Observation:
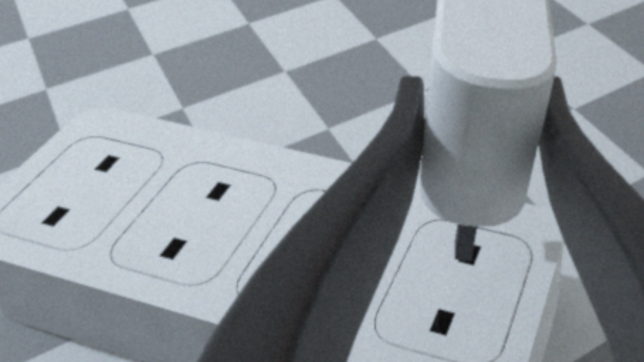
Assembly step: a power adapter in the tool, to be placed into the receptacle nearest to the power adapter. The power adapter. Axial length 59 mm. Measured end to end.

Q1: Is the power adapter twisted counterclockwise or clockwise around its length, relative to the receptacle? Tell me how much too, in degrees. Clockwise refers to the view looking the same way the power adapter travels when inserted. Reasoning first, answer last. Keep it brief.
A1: Across its lower end, its midline runs from (455, 215) to (471, 216)
Matched to the receptacle, that would run from (456, 213) to (471, 218)
So it's rolled about 17° counterclockwise
=> Counterclockwise, 17 degrees
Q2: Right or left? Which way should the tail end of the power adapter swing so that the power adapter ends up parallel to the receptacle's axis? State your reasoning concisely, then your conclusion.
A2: Lower end at (463, 216)
50 mm back along its center line: (490, 53)
If it were straight, that would be at (460, 53)
The difference has a component of 29.8 px right
At about 4.8 px/mm, that's 29.8 / 4.8 = 6.2 mm
Its tail end leans asin(6.2 / 50) = 7° that way, so its lower end points left
=> Left
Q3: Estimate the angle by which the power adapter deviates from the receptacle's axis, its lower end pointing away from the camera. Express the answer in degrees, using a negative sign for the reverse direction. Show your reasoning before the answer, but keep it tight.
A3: If it were straight, the power adapter would be seen about 42° from end-on
It's seen about 42° from end-on
Its tail end leans 42 - 42 = 0°
=> 0
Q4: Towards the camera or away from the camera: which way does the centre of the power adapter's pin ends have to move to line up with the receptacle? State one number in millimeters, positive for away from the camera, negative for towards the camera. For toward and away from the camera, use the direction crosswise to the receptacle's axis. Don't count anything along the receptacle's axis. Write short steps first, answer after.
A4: Lower end at (463, 216), receptacle at (456, 286)
Gap along the axis ≈ 19.9 mm
Pushed straight in, it lands at (464, 267)
Its miss has a component of 19.4 px away from the camera
Scale that way ≈ 3.15 px/mm
Offset = 19.4 / 3.15 = 6.2 mm
=> -6.2
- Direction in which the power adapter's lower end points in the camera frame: [-0.12, 0.79, 0.61]
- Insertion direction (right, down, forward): [0.00, 0.79, 0.62]
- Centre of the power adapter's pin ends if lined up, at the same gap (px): (455, 235)
